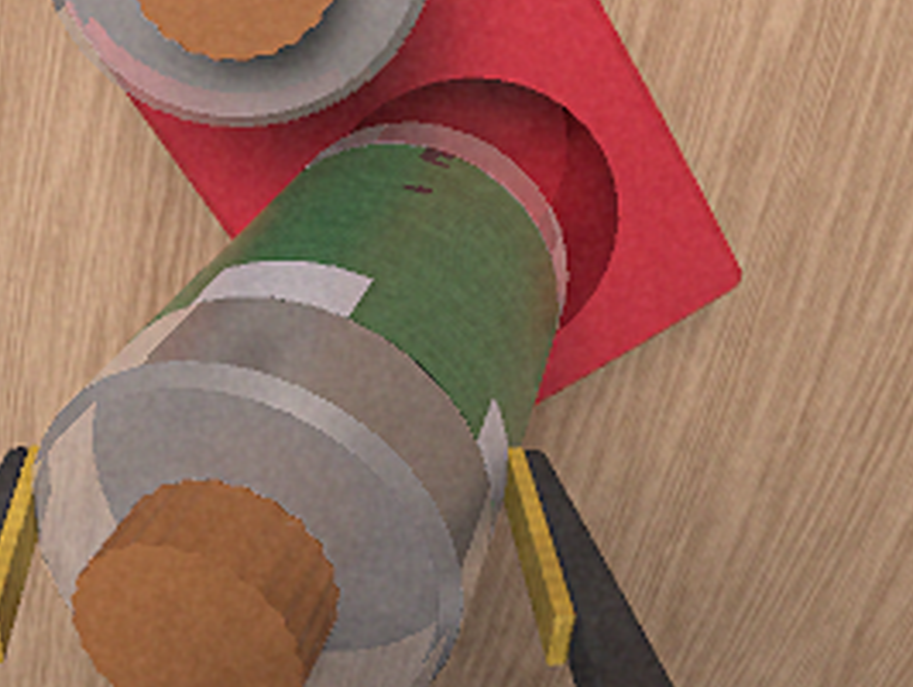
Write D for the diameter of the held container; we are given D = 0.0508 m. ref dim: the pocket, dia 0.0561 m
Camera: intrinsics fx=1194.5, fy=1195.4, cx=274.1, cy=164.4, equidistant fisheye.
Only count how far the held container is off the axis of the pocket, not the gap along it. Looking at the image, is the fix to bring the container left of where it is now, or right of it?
The fix is to bring it right.
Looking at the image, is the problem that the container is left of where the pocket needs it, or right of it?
It's left of it.
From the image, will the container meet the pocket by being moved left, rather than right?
No
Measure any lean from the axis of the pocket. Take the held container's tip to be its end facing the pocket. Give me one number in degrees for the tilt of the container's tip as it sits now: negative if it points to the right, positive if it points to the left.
-18°
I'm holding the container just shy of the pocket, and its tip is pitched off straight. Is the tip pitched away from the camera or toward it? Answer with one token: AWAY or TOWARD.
AWAY
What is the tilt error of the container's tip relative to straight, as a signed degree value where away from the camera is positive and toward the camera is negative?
+7°
